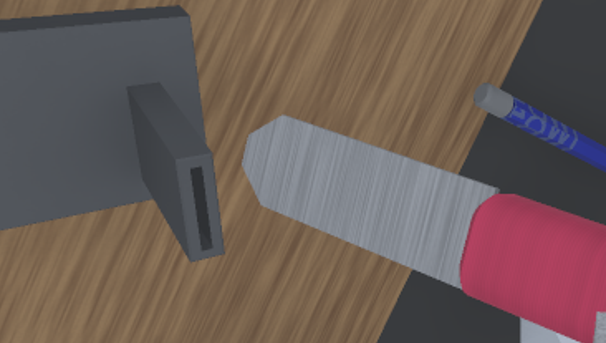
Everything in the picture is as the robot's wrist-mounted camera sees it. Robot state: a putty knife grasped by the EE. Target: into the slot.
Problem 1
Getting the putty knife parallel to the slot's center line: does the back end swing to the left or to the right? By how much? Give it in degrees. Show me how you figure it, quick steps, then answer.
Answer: Tip at [246, 149]
50 mm back along its center line: [442, 224]
If it were straight, that would be at [349, 276]
The difference has a component of 108.7 px to the right
At about 6.27 px/mm, that's 108.7 / 6.27 = 17.3 mm
Its back end leans asin(17.3 / 50) = 20° that way, so its tip points to the left
So: 20° left
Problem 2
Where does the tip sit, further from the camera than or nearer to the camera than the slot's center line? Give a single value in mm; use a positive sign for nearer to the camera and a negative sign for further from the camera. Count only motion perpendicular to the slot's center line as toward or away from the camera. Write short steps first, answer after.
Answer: Tip at [246, 149], slot at [201, 209]
Gap along the axis ≈ 3.0 mm
Pushed straight in, it lands at [241, 144]
Its miss has a component of 36.5 px nearer to the camera
Scale that way ≈ 4.48 px/mm
Offset = 36.5 / 4.48 = 8.1 mm
So: 8.1
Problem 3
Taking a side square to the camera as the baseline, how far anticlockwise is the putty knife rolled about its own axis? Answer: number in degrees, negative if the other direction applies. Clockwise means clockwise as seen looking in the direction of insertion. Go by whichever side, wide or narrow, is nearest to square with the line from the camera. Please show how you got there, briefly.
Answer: Across its tip, its midline runs from [242, 164] to [249, 135]
Square to the camera, that would run from [239, 164] to [252, 135]
So it's rolled about 13° anticlockwise
So: 13
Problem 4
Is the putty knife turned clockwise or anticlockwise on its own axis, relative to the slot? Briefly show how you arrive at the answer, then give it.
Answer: Across its tip, its midline runs from [242, 164] to [249, 135]
Matched to the slot, that would run from [248, 164] to [244, 135]
So it's rolled about 23° clockwise
So: clockwise
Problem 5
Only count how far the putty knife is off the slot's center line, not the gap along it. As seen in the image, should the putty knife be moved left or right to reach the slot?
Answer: Left
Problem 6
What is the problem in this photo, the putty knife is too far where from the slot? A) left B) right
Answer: B
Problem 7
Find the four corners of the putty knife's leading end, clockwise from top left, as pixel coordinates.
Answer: [248, 134], [250, 135], [244, 164], [241, 164]
